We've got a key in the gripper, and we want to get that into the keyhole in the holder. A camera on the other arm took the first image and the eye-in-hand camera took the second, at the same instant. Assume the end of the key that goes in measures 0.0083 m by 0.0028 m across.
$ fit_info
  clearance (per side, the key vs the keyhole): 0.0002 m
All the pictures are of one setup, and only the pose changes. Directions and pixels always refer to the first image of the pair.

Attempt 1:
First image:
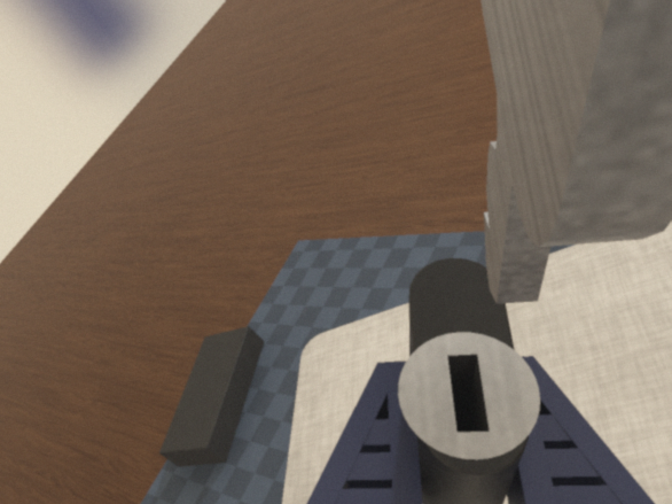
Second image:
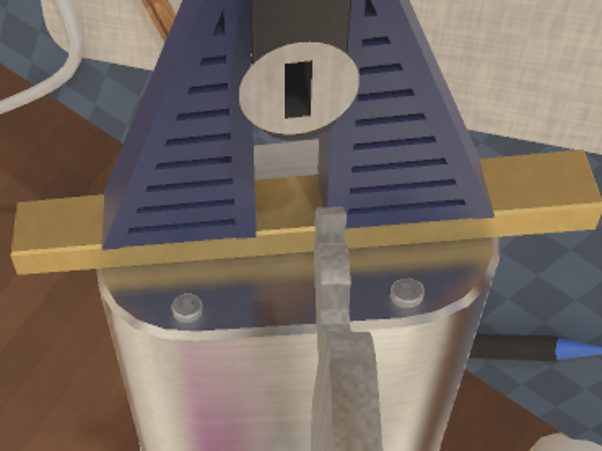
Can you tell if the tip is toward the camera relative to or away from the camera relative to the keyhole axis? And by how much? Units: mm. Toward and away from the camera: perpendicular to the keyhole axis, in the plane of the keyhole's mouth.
away, 1 mm

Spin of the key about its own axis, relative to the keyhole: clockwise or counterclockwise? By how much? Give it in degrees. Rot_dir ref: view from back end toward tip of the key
clockwise, 1°

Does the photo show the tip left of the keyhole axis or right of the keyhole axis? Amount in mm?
right, 1 mm

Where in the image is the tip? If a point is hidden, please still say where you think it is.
(506, 274)

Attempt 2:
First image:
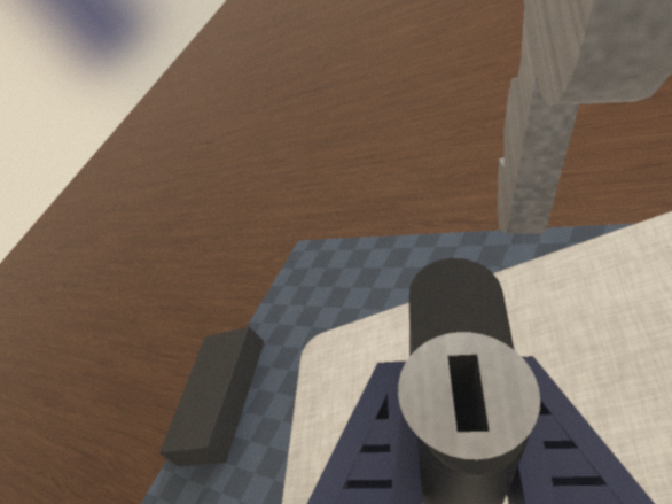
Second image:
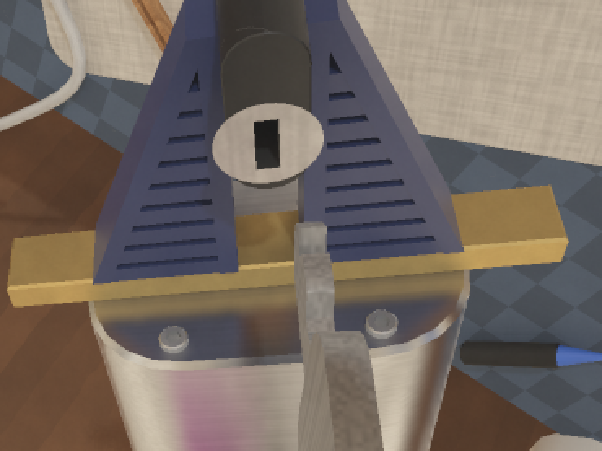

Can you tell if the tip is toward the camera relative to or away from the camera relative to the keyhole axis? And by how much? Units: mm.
away, 7 mm

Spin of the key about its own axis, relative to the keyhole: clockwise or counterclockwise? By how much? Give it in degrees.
clockwise, 5°

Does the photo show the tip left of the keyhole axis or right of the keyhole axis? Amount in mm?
right, 1 mm

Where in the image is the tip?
(515, 217)
